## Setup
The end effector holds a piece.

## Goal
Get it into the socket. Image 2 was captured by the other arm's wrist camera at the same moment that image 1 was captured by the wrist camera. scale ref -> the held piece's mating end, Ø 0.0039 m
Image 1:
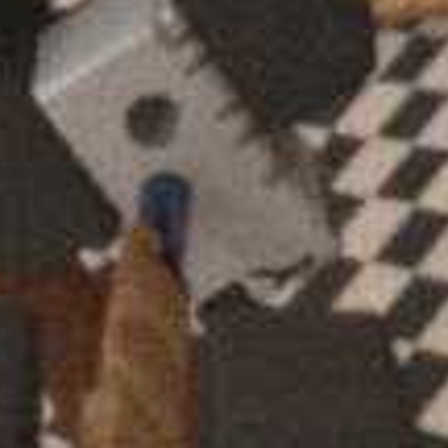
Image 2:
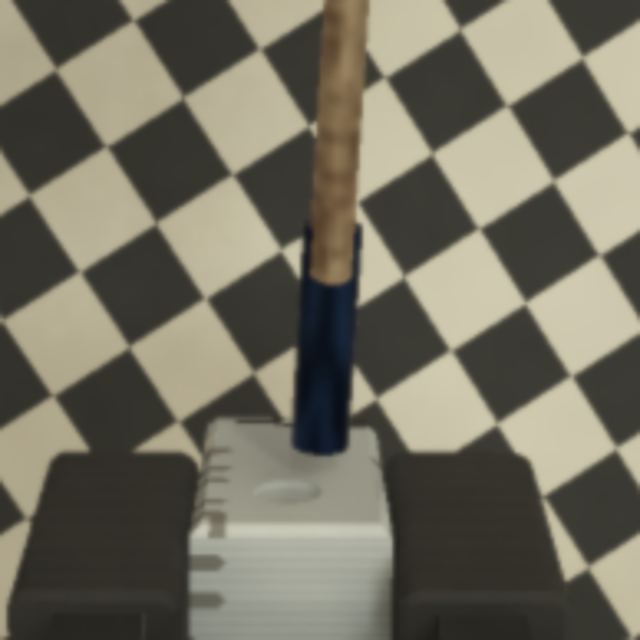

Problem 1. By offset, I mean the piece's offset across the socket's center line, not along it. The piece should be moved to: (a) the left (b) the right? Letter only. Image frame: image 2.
a
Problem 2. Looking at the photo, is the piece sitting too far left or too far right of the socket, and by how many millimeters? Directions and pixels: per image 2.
Too far right, 2 mm
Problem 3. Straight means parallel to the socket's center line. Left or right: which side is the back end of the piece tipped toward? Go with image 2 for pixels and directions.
Right
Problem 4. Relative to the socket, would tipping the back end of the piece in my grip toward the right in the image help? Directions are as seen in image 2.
No
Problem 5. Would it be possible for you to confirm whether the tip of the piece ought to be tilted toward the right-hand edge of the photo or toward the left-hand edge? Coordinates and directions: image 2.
It ought to be tilted toward the right-hand edge.
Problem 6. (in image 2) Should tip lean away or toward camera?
toward
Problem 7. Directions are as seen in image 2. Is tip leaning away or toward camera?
away
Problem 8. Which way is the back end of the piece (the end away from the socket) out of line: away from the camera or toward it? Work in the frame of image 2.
Toward it
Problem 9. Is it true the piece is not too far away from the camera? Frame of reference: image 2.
No
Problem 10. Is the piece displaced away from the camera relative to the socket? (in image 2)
Yes
